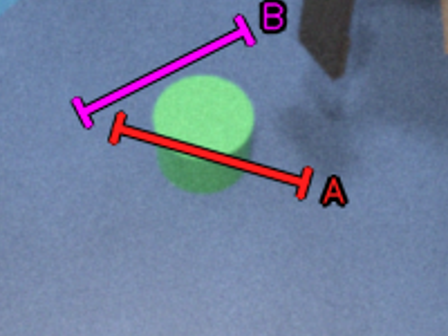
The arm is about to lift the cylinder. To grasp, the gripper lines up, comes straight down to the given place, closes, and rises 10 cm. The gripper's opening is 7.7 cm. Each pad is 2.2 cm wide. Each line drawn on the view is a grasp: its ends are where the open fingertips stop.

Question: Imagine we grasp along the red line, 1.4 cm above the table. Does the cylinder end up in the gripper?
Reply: Yes.
